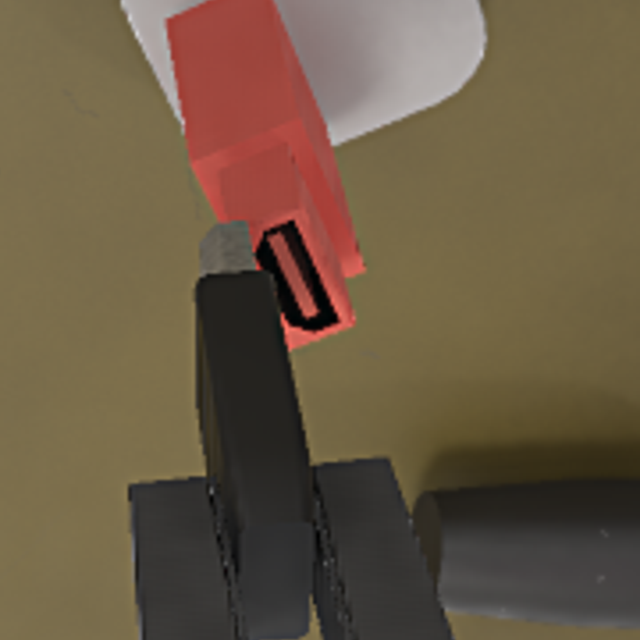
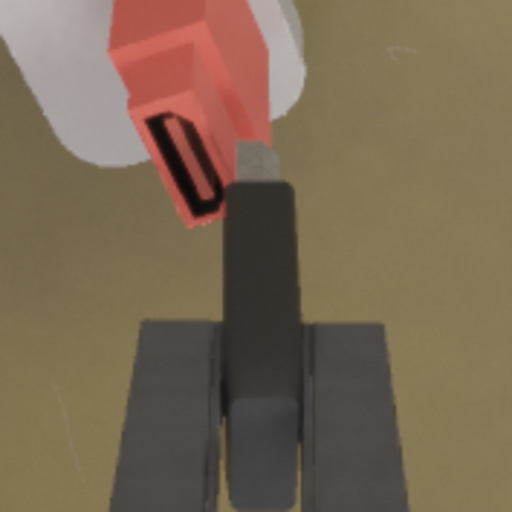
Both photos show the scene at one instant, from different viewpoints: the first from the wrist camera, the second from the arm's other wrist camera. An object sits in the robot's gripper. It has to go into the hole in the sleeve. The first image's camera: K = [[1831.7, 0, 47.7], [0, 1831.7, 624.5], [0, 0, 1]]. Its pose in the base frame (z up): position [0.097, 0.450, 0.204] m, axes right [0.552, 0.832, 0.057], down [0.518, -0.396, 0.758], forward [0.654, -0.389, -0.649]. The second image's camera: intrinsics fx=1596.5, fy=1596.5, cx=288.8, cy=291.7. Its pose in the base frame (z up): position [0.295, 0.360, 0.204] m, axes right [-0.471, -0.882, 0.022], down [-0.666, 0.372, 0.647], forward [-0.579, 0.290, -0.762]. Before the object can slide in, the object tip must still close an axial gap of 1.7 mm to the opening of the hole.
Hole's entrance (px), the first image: (294, 281)
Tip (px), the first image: (222, 279)
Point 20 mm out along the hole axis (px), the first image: (326, 422)
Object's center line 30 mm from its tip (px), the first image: (261, 503)
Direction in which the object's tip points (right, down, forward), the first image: [-0.05, -0.76, 0.65]
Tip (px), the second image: (257, 192)
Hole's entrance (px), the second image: (189, 163)
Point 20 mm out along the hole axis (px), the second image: (184, 283)
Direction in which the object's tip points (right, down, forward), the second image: [-0.03, -0.65, 0.76]
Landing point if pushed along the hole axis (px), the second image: (257, 183)
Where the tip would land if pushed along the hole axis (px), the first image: (220, 268)

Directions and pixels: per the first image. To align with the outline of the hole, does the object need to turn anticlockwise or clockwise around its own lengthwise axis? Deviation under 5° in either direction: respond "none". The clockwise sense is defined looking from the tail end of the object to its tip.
Anticlockwise

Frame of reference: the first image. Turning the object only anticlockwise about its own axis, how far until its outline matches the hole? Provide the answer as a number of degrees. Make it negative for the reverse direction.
21

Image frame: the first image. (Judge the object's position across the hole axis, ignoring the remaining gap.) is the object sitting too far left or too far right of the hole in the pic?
too far left

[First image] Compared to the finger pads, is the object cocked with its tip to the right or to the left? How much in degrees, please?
Right, 2°

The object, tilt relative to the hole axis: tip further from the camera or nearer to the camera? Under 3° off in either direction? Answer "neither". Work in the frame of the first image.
neither

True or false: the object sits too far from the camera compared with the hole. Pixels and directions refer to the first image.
False

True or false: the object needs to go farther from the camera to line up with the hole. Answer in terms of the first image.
True

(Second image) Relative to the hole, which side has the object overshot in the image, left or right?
Right

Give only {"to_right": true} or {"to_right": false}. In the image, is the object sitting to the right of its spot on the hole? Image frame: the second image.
{"to_right": true}

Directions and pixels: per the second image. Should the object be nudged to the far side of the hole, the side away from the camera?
No
